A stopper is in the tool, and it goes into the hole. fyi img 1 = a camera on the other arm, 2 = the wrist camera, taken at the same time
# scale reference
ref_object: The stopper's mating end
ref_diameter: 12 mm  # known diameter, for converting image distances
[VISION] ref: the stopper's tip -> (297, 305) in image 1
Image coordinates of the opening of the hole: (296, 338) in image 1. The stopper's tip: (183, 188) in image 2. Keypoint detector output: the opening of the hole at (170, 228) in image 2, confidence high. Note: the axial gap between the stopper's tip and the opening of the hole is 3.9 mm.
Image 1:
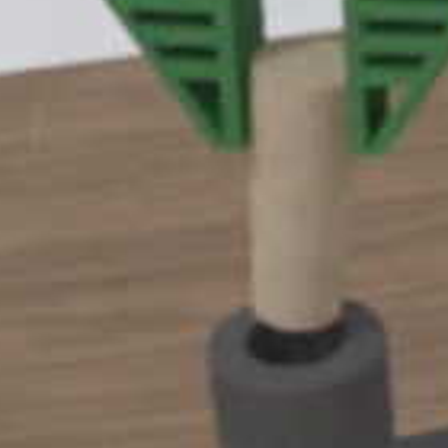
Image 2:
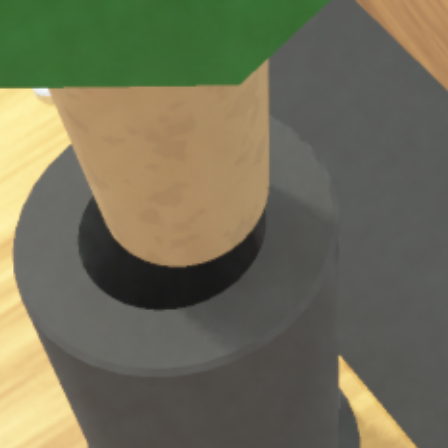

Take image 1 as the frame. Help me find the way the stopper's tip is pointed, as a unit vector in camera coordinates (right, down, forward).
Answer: [-0.07, 0.85, 0.52]
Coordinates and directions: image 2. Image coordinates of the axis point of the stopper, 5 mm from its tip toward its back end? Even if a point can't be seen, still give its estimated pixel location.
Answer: (174, 142)
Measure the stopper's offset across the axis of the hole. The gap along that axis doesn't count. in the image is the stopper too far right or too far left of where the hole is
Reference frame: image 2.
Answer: too far right
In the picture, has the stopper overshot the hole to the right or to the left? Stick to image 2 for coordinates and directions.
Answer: It has overshot to the right.
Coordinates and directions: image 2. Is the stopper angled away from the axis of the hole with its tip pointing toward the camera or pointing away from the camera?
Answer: Away
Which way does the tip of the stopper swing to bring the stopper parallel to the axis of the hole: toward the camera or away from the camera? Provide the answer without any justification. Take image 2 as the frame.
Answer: Toward
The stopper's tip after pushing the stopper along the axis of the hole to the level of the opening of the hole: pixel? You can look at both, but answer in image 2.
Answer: (191, 227)
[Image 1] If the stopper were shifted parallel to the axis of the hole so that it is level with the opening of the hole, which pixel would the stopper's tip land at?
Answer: (300, 332)
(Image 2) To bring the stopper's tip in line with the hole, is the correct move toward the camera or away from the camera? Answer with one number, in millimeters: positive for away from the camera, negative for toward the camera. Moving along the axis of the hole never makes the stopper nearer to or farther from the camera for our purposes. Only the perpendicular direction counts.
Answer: +0.3
